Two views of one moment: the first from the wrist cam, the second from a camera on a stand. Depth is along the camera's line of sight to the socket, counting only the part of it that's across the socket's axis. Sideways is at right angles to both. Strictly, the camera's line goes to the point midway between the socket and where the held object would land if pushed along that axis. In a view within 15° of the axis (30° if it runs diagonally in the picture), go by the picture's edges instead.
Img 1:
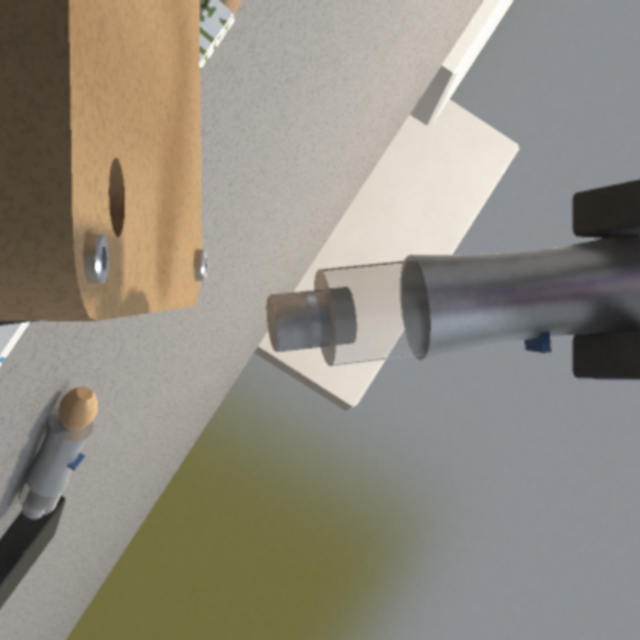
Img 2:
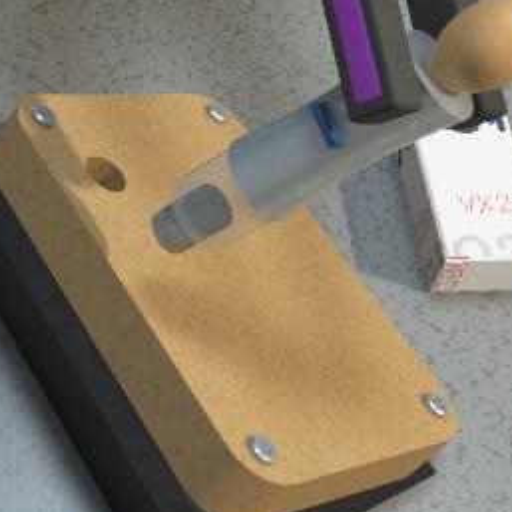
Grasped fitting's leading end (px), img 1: [271, 323]
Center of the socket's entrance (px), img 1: [117, 197]
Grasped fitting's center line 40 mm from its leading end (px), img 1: [594, 287]
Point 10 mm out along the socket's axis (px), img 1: [222, 198]
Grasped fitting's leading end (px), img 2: [167, 233]
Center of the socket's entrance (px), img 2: [105, 173]
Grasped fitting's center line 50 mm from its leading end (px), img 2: [471, 55]
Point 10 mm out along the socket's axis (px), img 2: [139, 131]
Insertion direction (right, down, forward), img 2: [-0.46, 0.70, 0.54]
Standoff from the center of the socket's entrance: 12.7 mm
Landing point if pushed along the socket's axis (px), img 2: [119, 289]
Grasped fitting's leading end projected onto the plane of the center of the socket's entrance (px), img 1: [159, 323]

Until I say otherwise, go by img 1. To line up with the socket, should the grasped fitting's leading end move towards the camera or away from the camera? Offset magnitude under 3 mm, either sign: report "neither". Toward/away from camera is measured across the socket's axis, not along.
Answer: Towards

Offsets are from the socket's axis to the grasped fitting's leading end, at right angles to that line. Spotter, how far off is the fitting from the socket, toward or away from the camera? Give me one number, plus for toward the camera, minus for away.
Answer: -21.5 mm

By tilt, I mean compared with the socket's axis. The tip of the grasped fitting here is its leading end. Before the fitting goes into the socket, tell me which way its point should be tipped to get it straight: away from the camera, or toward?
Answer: Away

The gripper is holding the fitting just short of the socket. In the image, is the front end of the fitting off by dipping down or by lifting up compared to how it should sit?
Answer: down

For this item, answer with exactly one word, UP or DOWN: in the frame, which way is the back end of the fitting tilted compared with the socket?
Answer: UP

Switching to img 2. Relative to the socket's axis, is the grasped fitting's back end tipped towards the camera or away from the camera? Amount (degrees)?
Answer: Towards, 2°
